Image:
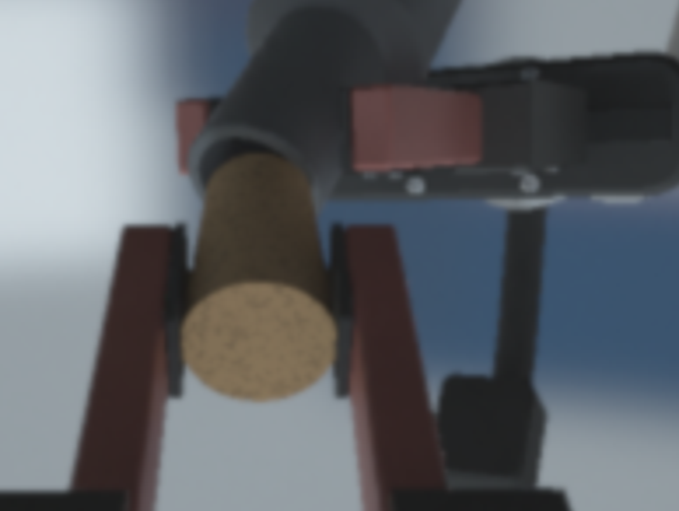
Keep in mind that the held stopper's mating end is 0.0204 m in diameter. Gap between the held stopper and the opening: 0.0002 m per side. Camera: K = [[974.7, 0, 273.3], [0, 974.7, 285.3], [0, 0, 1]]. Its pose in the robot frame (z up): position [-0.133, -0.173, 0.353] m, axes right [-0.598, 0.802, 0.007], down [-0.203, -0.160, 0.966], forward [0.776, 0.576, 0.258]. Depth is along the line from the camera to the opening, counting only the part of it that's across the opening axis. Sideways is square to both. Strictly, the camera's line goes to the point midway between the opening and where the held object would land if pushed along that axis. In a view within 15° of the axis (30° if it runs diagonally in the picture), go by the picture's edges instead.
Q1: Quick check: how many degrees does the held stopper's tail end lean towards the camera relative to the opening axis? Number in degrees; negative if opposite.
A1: 19
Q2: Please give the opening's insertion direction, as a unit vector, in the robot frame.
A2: [0.41, 0.76, -0.50]
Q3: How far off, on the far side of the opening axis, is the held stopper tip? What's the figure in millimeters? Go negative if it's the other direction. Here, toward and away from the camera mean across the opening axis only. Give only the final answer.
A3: -4
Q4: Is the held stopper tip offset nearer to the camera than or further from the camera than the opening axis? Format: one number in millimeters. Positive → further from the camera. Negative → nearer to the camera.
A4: -4
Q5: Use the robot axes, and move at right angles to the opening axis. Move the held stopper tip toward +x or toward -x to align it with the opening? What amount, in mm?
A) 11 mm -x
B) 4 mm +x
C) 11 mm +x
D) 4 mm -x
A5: B
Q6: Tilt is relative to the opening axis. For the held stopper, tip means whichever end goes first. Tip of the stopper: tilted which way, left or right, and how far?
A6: 15° to the left
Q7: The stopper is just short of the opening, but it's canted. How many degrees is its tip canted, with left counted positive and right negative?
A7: +15°
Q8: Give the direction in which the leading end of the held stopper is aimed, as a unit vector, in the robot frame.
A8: [0.75, 0.55, -0.38]
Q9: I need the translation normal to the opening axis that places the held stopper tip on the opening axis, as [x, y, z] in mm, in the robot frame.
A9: [4.3, -1.2, 1.7]
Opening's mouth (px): x=252, y=185
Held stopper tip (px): x=258, y=200
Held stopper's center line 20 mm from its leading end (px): x=258, y=270
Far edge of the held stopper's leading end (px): x=239, y=241
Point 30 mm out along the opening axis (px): x=180, y=305
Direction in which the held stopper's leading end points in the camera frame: [-0.01, -0.60, 0.80]
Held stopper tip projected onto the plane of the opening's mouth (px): x=272, y=178
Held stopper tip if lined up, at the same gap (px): x=239, y=207
